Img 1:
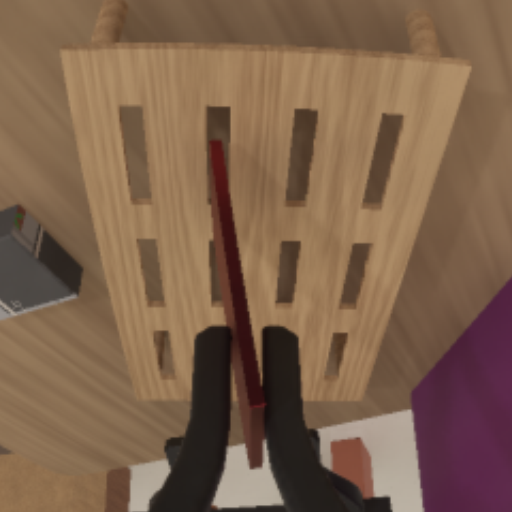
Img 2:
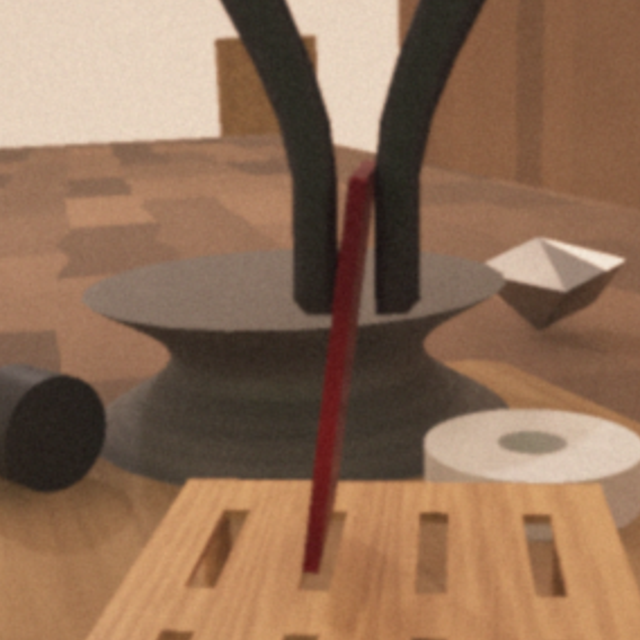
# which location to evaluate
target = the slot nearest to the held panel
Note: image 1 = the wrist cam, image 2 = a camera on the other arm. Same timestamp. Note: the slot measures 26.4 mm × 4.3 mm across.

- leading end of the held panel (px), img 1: (216, 185)
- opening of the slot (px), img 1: (218, 159)
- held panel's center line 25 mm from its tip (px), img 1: (232, 295)
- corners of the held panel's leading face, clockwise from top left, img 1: (208, 139), (221, 138), (223, 225), (212, 226)
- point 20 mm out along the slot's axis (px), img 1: (212, 243)
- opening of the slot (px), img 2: (324, 547)
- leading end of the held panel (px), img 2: (319, 534)
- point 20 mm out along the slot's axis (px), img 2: (319, 416)
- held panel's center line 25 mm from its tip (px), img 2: (340, 365)
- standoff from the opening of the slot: 3.7 mm
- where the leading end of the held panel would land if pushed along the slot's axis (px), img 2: (320, 557)
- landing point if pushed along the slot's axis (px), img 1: (217, 171)
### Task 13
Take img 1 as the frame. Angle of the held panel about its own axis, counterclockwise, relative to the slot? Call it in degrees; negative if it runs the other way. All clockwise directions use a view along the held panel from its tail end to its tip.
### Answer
1
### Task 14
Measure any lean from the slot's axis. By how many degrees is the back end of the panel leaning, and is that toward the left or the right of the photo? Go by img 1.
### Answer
9°, toward the right.
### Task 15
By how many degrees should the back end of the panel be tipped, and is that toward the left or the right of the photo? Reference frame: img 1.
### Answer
9°, toward the left.
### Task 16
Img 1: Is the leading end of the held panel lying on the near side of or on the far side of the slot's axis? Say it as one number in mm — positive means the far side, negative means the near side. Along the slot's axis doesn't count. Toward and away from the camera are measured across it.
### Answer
3.4
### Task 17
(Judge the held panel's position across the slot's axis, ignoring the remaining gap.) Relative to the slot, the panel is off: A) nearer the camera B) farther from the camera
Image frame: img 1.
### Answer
B
